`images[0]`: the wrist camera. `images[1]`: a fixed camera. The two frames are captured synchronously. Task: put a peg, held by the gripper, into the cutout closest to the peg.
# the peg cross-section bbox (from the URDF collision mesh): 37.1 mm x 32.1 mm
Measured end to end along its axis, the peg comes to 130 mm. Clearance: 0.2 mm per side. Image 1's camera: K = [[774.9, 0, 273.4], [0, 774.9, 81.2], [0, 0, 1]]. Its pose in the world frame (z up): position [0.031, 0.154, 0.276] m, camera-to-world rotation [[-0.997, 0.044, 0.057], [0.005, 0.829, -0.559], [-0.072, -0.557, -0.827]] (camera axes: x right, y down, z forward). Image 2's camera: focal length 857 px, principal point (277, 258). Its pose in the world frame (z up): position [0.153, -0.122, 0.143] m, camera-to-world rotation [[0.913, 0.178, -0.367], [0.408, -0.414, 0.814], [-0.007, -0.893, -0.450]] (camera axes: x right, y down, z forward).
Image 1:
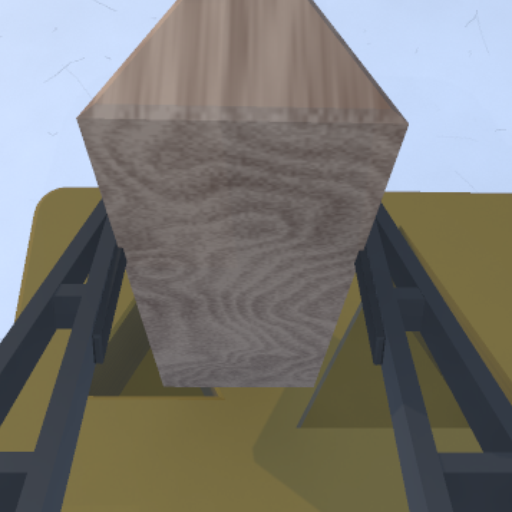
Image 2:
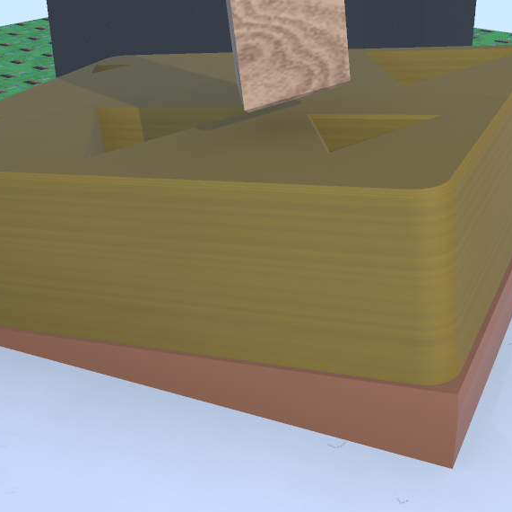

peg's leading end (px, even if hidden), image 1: (239, 344)
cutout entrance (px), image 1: (148, 352)
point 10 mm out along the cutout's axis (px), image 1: (145, 341)
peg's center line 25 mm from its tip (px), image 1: (240, 314)
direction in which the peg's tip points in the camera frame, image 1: [-0.04, 0.56, 0.83]
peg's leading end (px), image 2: (277, 94)
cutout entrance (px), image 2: (358, 126)
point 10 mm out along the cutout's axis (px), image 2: (355, 91)
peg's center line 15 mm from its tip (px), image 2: (271, 41)
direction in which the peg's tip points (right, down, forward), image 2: [0.11, 0.91, 0.41]
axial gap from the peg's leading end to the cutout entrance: 9.1 mm
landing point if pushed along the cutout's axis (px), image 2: (280, 125)
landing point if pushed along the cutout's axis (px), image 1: (239, 353)
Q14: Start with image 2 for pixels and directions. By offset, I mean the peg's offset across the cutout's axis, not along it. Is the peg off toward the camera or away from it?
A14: away
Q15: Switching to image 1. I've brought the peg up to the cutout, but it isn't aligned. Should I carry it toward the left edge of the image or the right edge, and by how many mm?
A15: The left edge, 23.5 mm
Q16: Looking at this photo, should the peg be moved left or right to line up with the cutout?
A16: It should be moved left.
